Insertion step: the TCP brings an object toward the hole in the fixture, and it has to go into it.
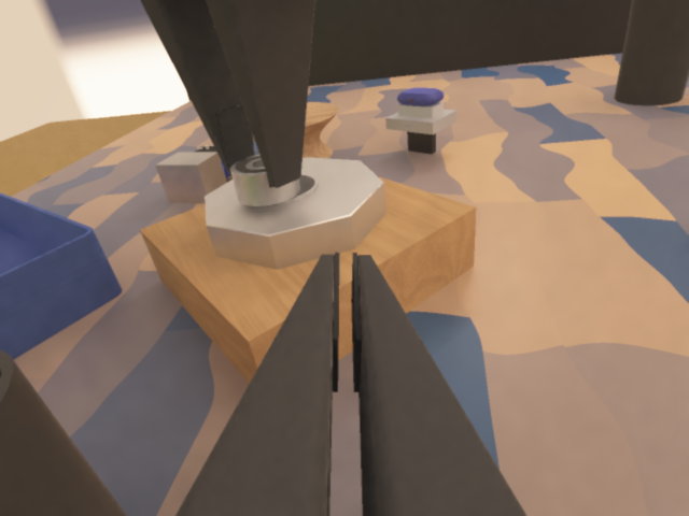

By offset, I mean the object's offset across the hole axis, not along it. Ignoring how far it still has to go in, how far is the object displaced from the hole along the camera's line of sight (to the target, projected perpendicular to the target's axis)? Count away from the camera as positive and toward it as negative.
-6 mm
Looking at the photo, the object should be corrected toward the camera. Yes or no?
No
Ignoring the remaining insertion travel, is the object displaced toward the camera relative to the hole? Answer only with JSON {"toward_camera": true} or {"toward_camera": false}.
{"toward_camera": true}
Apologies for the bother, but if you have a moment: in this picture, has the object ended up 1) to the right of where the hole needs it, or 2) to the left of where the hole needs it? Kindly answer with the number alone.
2
